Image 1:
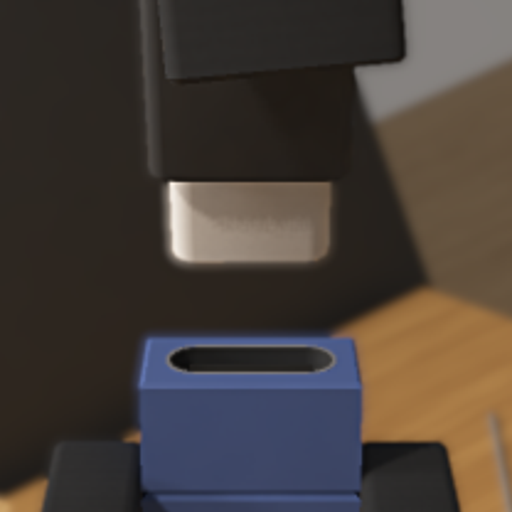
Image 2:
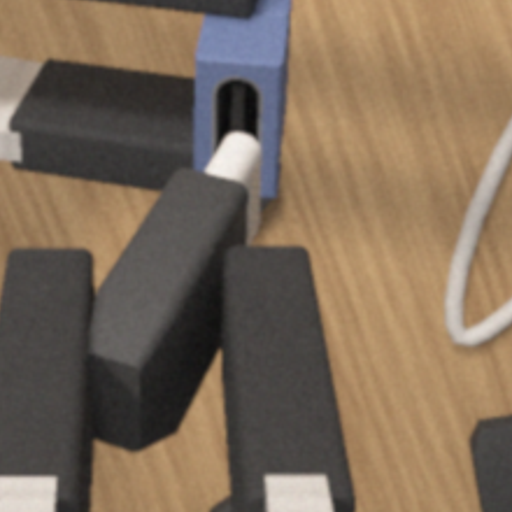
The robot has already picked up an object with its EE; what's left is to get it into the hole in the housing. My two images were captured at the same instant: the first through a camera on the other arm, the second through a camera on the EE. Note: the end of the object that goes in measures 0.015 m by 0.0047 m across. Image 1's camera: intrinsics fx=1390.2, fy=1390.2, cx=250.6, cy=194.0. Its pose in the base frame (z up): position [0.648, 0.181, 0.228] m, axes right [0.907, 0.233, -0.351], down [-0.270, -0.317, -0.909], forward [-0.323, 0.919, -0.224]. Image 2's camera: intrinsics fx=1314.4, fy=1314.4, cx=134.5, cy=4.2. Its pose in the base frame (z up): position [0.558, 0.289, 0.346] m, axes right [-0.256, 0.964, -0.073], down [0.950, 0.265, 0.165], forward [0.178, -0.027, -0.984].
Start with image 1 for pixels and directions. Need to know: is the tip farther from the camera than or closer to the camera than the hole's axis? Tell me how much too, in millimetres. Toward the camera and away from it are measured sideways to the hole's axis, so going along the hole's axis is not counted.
farther, 2 mm

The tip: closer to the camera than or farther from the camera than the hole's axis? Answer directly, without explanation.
farther

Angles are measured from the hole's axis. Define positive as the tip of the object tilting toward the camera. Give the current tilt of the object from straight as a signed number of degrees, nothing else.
-14

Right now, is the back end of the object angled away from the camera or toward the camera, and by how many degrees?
Toward the camera, 14 degrees

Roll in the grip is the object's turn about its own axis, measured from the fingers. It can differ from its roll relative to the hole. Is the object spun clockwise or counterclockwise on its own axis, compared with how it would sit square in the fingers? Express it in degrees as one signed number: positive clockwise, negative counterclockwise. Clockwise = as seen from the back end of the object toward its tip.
0

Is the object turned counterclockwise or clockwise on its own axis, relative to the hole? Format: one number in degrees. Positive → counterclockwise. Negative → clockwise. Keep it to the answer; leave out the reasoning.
0

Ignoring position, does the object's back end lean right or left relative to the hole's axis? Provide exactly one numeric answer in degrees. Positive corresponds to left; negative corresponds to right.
0
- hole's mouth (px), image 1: (251, 359)
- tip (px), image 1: (250, 249)
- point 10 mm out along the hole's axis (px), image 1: (251, 264)
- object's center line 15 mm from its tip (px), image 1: (249, 113)
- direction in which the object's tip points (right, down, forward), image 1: [0.01, 0.84, 0.55]
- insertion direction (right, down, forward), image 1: [0.00, 0.95, 0.33]
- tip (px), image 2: (242, 183)
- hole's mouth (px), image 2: (236, 130)
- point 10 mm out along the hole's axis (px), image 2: (228, 178)
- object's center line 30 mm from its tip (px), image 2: (144, 351)
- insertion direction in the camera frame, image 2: [0.16, -0.50, 0.85]
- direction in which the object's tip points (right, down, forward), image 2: [0.40, -0.46, 0.79]
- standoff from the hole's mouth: 11 mm
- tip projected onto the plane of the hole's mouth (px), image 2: (249, 131)
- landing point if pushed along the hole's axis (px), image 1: (250, 352)
